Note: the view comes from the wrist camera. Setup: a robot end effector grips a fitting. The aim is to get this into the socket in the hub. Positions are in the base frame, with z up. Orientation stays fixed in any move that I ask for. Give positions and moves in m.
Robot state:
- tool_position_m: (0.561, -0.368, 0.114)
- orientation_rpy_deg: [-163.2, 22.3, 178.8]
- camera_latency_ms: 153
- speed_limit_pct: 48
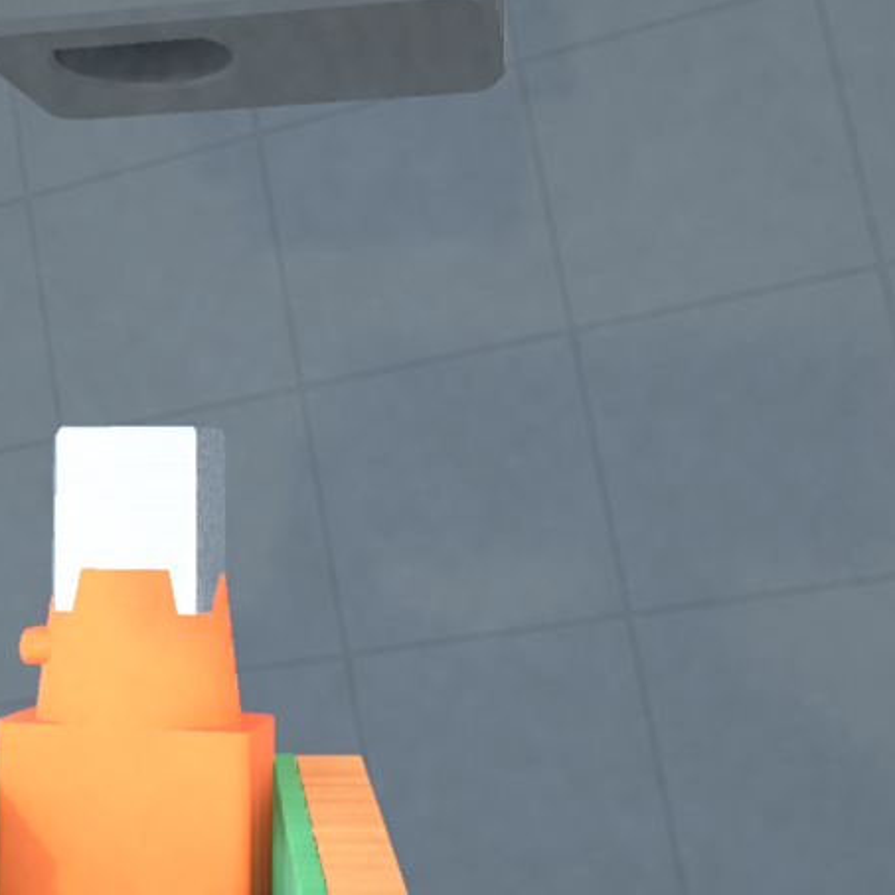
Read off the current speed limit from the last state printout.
48%
